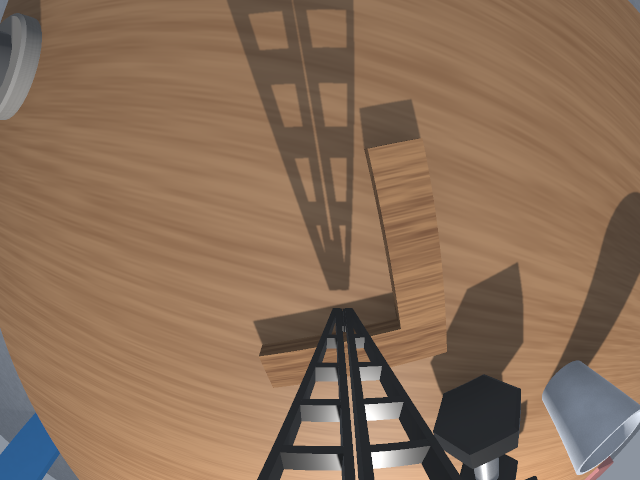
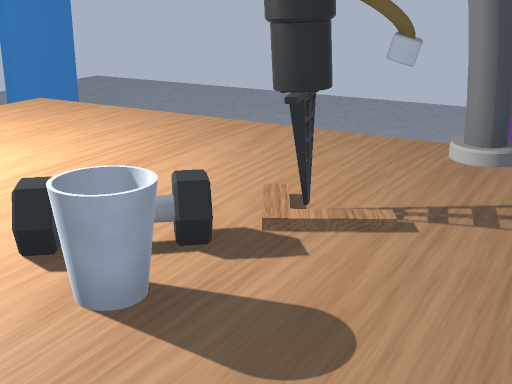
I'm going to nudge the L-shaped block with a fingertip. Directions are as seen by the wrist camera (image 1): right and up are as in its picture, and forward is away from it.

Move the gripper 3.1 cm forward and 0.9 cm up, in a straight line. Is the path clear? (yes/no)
no

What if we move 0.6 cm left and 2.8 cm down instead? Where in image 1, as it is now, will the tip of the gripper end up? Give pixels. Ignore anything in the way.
(331, 359)

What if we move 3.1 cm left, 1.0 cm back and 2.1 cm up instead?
(282, 275)
